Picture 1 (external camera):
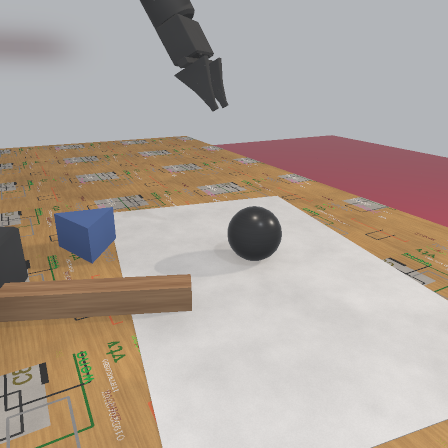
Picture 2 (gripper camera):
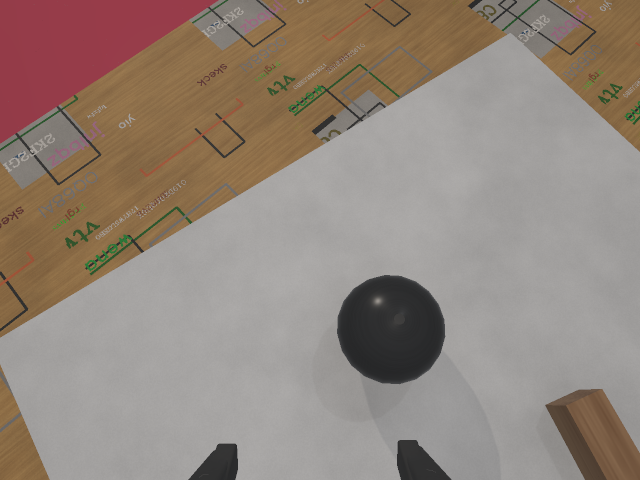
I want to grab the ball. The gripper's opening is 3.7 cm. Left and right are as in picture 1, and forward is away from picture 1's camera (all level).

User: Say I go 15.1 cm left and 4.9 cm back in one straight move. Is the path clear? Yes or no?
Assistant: Yes
